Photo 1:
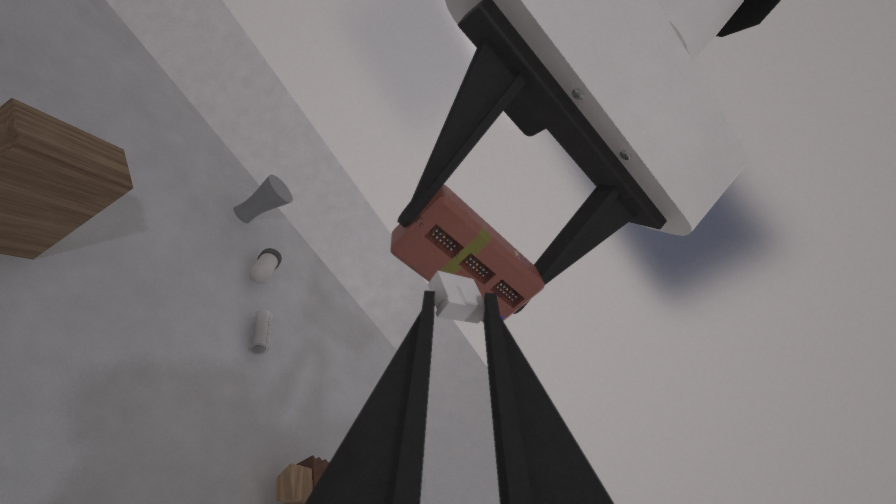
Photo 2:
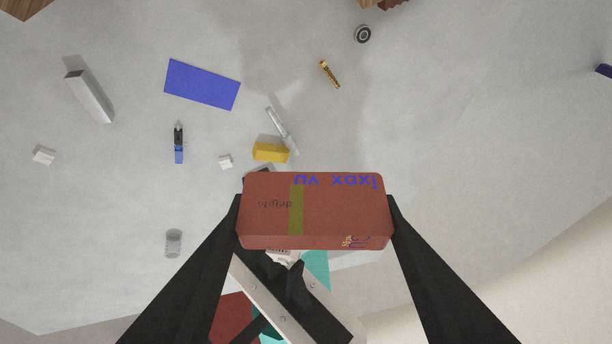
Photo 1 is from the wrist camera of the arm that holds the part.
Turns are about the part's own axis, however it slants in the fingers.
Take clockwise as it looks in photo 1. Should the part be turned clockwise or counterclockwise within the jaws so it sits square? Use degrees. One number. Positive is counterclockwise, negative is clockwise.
32

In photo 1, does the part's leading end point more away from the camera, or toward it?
away
